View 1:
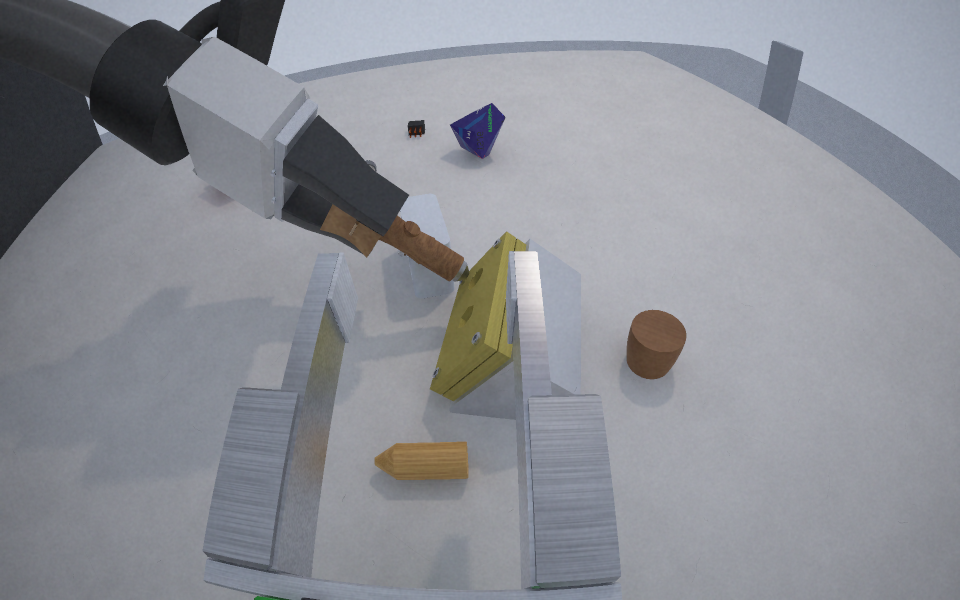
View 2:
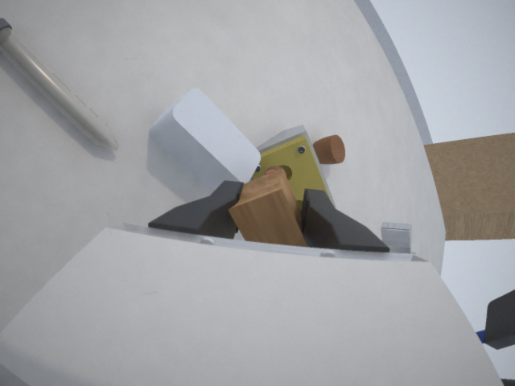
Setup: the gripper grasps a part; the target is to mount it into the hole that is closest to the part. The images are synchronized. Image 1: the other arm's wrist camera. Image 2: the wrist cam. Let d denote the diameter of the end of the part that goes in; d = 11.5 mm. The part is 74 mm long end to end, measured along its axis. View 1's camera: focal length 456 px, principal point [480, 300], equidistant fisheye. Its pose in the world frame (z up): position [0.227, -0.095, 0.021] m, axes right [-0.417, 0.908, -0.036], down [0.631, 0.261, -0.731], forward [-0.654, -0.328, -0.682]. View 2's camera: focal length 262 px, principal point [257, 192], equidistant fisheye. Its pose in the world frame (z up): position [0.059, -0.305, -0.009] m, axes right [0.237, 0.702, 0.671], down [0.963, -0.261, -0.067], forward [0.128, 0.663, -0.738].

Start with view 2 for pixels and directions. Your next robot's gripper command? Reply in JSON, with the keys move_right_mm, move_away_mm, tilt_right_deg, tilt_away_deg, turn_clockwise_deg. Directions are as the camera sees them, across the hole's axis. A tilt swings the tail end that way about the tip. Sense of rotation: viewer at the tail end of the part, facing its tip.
{"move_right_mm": 5.1, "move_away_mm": 1.0, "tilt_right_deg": 0, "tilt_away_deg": 0, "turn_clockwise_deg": 0}

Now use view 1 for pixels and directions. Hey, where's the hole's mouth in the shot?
[475, 278]

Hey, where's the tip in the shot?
[466, 276]

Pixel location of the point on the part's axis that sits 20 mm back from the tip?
[433, 255]

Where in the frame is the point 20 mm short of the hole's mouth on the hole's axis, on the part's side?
[441, 257]

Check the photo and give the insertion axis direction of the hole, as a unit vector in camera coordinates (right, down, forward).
[0.82, 0.50, 0.29]

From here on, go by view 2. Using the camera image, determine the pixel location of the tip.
[275, 173]

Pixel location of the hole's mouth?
[283, 173]

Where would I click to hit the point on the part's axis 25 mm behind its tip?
[274, 186]

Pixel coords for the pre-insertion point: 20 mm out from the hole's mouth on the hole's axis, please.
[283, 184]

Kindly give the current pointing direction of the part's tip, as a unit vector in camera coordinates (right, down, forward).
[0.09, -0.37, 0.92]

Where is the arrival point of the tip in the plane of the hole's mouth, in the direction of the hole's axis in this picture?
[275, 172]

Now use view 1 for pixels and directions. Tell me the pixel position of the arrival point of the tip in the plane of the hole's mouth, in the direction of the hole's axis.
[472, 279]
